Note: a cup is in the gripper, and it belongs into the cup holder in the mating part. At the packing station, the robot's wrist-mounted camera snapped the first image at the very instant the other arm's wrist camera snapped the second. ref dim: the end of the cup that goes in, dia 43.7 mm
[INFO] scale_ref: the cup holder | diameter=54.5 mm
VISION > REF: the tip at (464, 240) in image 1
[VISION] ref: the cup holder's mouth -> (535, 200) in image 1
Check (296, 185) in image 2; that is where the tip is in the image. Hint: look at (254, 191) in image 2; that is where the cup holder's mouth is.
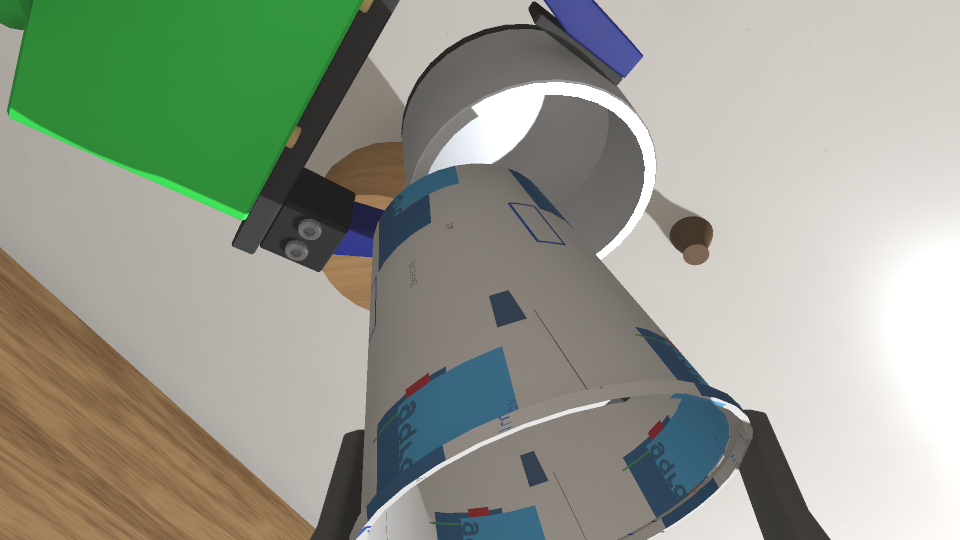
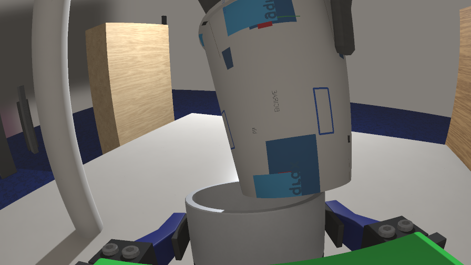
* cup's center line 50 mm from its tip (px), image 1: (527, 419)
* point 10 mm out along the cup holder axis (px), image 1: (545, 226)
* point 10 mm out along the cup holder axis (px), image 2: (252, 168)
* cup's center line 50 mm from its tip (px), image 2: (278, 65)
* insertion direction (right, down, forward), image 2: [0.08, 1.00, -0.03]
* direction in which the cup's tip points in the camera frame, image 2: [0.12, 0.99, -0.11]
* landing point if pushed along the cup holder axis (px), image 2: (297, 192)
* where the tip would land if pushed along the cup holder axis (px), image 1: (462, 232)
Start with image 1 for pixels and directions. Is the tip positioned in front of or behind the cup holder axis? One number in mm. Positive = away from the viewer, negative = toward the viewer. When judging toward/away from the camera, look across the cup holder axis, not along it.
3.3
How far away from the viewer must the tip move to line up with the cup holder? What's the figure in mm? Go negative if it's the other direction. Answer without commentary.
-3.3
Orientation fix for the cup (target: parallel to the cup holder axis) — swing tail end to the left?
yes
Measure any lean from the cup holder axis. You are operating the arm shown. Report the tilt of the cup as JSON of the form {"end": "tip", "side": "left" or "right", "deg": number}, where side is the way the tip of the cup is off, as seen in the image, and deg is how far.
{"end": "tip", "side": "left", "deg": 5}
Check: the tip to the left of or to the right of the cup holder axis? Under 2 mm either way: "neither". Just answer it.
left
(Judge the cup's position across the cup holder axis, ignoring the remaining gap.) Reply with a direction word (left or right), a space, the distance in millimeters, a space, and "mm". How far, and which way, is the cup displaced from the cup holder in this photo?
left 19.2 mm
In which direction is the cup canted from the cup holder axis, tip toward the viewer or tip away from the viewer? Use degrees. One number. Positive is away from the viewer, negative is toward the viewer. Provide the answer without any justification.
-1
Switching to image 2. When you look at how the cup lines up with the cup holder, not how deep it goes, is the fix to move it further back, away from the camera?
Yes
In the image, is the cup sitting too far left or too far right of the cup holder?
Right
